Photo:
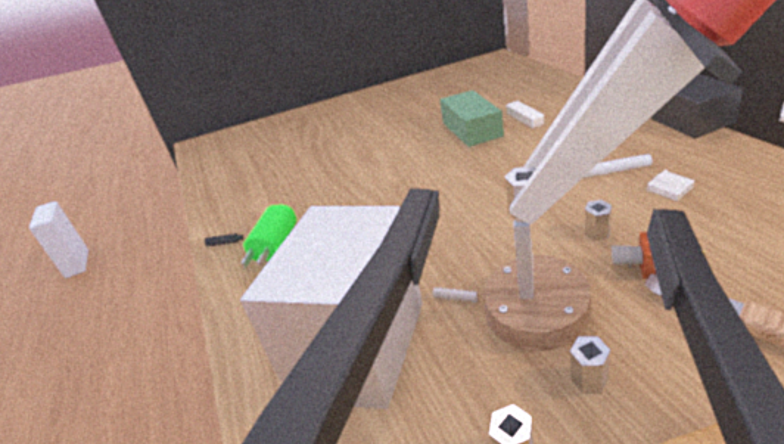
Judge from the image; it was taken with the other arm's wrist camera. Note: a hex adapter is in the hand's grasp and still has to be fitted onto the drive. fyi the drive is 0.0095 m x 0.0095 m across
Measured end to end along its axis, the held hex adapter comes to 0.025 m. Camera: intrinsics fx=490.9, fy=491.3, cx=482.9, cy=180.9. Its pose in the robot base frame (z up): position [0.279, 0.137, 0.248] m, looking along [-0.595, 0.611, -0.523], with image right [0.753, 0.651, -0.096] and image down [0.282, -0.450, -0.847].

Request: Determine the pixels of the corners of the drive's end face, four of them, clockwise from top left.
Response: x=514, y=216, x=530, y=216, x=529, y=226, x=513, y=226
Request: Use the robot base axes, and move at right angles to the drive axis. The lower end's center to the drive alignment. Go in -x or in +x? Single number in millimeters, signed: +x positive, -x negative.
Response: -2
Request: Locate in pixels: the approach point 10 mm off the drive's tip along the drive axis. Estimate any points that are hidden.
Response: x=521, y=207
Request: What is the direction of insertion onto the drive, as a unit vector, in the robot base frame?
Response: [0.00, 0.00, -1.00]
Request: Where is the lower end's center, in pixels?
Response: x=526, y=212
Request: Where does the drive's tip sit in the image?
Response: x=522, y=221
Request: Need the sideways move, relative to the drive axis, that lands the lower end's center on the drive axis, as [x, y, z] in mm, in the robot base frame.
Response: [-2.3, -1.8, 0.0]
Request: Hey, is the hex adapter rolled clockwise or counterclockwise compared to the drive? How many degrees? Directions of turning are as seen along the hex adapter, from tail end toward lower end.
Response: 0 degrees
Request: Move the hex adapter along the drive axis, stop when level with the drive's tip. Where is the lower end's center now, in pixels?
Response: x=527, y=221
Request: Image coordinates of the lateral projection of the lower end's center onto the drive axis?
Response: x=521, y=212
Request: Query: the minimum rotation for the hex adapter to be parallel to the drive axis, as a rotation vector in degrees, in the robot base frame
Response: [0, 0, 0]
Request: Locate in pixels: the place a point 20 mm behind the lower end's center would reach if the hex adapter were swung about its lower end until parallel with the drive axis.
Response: x=524, y=183
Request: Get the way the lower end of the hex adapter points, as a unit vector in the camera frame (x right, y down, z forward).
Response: [0.10, 0.84, 0.53]
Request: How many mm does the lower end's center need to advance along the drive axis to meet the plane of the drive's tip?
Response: 6 mm
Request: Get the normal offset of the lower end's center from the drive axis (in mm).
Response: 3 mm
